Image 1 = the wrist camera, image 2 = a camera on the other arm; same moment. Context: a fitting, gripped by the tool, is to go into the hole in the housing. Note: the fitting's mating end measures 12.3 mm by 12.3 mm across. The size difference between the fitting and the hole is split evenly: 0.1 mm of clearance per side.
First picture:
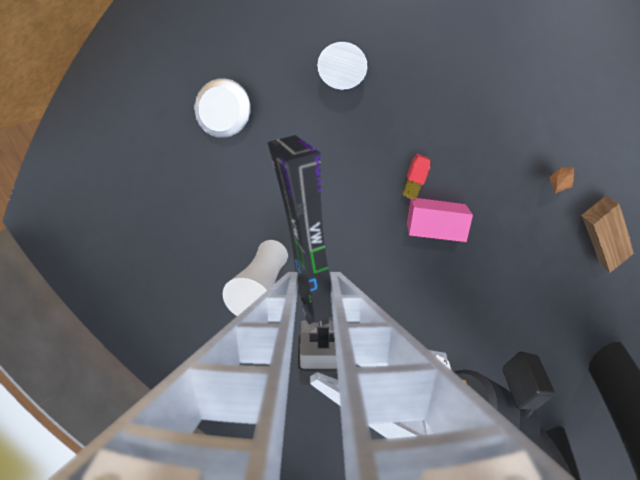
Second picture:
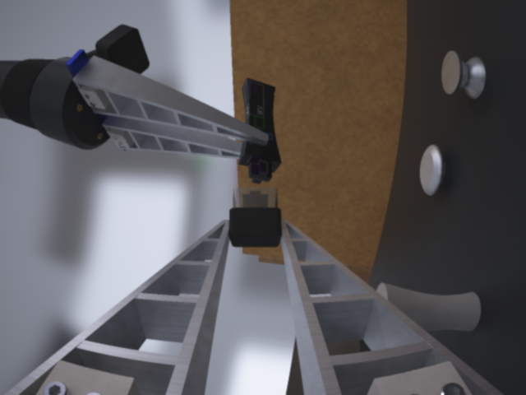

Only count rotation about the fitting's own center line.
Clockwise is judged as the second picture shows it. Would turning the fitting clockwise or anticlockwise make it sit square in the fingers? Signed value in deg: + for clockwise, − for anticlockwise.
-23
